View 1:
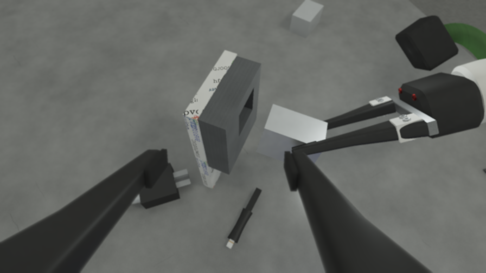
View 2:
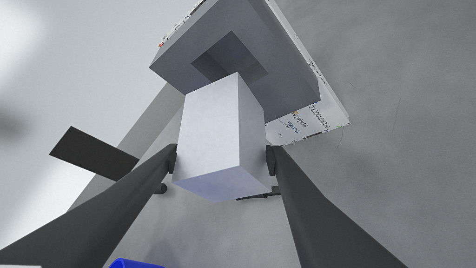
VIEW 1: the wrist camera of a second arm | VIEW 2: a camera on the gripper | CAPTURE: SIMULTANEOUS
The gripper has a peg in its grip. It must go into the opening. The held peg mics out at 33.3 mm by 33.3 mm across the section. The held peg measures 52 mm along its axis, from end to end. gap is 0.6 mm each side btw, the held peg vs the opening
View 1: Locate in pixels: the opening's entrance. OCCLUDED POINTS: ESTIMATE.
(246, 112)
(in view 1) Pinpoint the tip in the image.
(264, 128)
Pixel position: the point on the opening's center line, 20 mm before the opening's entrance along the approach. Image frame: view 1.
(266, 119)
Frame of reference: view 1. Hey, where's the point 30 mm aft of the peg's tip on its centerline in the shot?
(295, 138)
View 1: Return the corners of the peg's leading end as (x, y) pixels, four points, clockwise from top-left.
(273, 103), (264, 128), (255, 151), (264, 127)
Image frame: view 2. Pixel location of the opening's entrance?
(229, 68)
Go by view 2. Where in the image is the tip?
(226, 102)
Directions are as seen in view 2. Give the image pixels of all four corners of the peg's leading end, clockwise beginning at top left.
(185, 94), (237, 71), (263, 109), (217, 125)
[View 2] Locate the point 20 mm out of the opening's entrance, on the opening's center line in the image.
(224, 90)
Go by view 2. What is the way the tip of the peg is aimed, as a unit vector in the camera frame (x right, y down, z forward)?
[-0.01, -0.83, 0.56]
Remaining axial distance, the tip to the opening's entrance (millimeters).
20 mm
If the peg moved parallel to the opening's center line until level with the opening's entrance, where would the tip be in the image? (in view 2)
(230, 79)
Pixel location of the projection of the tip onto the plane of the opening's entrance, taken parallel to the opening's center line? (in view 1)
(244, 120)
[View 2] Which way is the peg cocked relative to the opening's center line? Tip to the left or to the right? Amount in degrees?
left, 8 degrees
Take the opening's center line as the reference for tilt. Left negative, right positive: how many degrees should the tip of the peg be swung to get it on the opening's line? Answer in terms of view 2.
8°
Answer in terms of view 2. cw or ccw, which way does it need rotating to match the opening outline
ccw
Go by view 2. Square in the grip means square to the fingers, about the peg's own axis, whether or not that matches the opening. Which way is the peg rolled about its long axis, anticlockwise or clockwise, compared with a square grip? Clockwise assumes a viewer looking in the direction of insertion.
anticlockwise
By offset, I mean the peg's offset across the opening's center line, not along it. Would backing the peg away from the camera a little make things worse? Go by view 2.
Yes
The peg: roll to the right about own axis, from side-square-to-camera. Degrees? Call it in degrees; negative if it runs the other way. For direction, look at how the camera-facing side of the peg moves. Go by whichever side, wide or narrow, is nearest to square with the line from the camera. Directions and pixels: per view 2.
-32
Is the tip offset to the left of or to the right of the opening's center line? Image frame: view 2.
right
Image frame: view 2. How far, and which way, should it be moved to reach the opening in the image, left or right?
2 mm left
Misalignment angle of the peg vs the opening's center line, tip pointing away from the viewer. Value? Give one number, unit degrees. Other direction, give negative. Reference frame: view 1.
-8
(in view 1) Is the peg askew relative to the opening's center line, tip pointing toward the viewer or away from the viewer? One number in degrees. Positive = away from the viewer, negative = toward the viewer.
-8
